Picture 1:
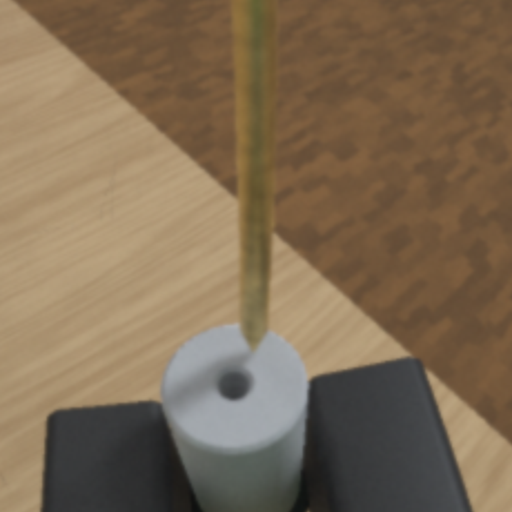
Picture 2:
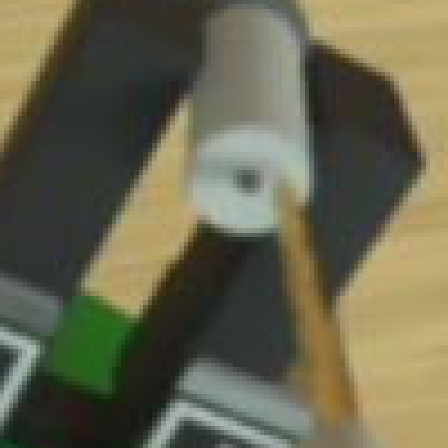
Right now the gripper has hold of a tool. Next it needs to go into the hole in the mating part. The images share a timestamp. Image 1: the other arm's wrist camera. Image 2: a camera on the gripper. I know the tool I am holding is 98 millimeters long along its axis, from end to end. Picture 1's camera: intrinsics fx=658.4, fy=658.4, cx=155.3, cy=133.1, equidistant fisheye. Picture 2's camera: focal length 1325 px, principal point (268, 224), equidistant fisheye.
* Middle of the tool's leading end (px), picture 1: (253, 350)
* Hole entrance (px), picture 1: (233, 383)
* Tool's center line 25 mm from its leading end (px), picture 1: (256, 105)
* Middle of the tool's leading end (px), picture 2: (279, 171)
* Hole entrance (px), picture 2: (247, 183)
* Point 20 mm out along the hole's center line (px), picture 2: (249, 315)
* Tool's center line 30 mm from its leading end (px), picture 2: (321, 380)
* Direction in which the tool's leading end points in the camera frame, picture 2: [-0.10, -0.56, 0.82]
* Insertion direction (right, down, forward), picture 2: [-0.02, -0.57, 0.82]
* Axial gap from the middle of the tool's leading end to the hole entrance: 0 mm
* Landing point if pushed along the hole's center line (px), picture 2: (279, 170)
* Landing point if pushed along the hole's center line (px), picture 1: (253, 351)
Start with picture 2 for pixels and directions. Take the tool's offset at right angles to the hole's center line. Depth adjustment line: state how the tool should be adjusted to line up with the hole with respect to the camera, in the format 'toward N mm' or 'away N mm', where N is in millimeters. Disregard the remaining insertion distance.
away 1 mm
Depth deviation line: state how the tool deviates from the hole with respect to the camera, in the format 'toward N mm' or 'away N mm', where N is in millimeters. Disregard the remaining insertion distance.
toward 1 mm
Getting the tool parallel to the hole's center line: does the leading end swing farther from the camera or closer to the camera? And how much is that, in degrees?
0°
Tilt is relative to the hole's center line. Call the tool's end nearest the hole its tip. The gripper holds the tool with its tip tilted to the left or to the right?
The tip is tilted to the left.
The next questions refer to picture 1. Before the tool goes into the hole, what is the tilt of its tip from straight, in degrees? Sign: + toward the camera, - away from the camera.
+3°
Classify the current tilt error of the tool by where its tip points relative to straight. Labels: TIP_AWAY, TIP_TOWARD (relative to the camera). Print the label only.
TIP_TOWARD
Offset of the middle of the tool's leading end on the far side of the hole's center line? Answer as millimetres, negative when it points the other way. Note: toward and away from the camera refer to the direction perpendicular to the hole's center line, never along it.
3
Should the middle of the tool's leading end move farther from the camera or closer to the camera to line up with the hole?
Closer
